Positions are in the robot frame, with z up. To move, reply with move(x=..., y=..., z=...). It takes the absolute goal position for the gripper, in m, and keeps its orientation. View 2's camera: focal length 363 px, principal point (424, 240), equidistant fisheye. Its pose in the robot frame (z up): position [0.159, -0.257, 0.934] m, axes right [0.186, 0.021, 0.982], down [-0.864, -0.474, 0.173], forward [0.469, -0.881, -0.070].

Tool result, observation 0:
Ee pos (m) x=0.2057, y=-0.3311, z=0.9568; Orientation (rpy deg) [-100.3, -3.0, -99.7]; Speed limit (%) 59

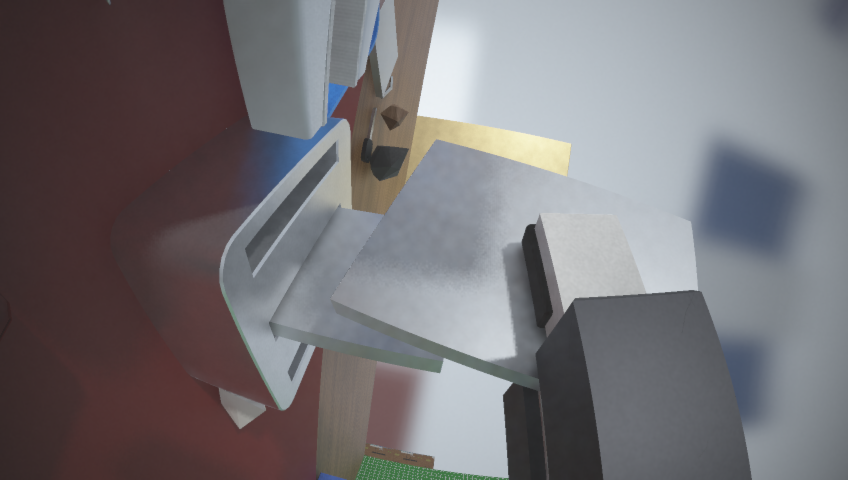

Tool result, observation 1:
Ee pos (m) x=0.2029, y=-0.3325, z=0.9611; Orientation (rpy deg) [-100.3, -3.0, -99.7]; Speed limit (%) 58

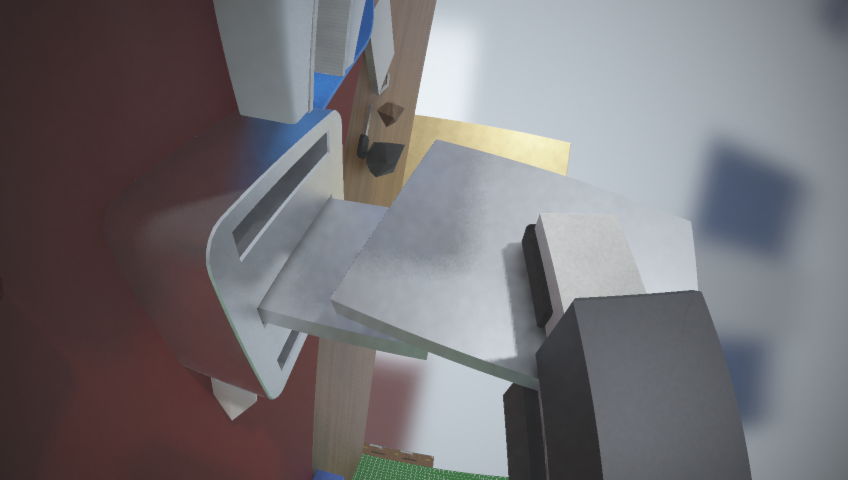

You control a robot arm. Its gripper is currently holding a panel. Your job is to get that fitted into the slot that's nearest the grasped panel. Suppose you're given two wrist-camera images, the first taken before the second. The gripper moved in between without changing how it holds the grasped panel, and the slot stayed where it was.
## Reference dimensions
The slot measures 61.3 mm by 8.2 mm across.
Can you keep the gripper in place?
move(x=0.2029, y=-0.3325, z=0.9611)
